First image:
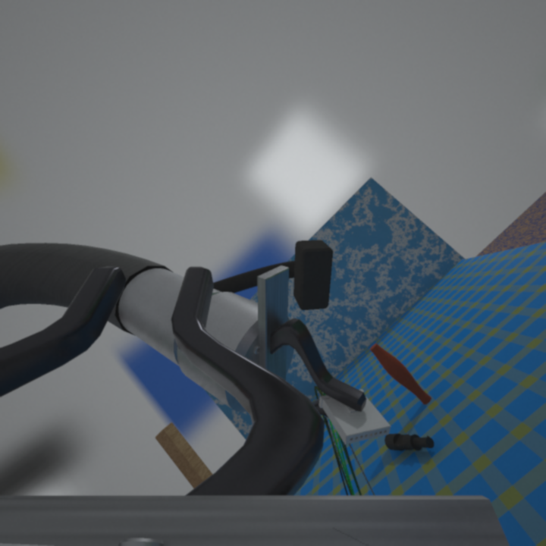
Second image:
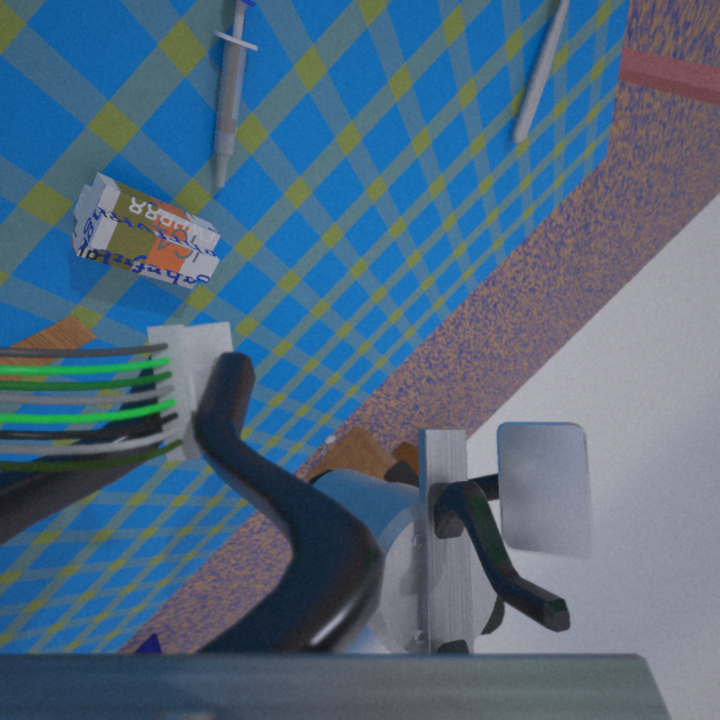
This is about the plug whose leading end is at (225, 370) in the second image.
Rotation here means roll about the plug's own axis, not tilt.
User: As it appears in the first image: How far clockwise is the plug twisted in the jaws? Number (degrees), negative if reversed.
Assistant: +5
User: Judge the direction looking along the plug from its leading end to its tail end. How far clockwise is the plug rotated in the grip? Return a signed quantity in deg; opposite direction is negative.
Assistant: +5
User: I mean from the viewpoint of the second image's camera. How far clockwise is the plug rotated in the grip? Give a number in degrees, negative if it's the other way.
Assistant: -5
